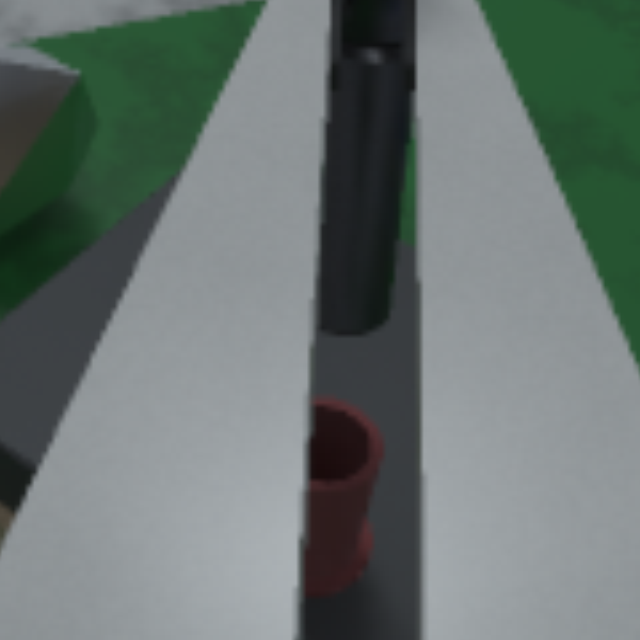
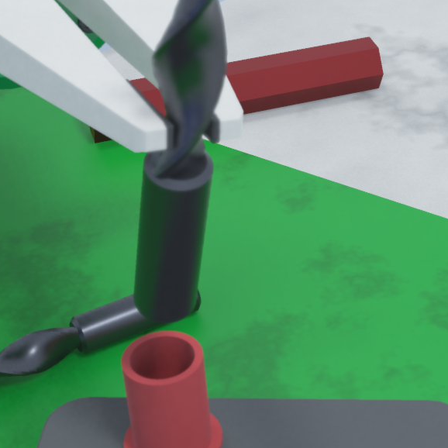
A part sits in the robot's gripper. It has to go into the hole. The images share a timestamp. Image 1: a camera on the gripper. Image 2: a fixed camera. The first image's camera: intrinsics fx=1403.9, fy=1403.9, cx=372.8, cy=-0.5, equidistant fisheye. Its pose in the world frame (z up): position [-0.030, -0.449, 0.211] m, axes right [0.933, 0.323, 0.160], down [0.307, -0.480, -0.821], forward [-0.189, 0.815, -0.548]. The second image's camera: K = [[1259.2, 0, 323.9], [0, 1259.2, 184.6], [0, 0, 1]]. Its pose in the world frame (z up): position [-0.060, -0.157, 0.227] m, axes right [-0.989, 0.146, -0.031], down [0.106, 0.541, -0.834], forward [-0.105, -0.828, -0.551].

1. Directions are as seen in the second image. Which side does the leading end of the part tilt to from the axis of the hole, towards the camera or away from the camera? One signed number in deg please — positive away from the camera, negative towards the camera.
14.8
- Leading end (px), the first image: (343, 317)
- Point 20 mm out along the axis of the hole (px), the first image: (346, 338)
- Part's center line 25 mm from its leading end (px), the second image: (174, 207)
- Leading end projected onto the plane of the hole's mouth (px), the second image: (174, 375)
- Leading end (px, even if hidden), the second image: (164, 301)
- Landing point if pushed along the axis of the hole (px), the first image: (324, 407)
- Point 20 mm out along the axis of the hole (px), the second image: (150, 272)
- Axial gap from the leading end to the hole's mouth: 17.3 mm
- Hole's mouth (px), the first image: (323, 442)
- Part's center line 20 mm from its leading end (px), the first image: (358, 167)
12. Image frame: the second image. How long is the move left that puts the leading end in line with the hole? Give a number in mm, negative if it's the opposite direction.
1.7
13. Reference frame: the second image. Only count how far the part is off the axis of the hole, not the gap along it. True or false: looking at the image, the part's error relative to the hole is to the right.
True
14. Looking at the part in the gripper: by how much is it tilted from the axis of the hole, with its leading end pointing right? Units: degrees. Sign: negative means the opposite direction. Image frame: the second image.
-8.0
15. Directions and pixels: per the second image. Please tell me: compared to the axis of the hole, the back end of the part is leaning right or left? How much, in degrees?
8.0 deg right
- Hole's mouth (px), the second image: (162, 357)
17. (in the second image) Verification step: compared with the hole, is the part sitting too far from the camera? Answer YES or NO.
NO
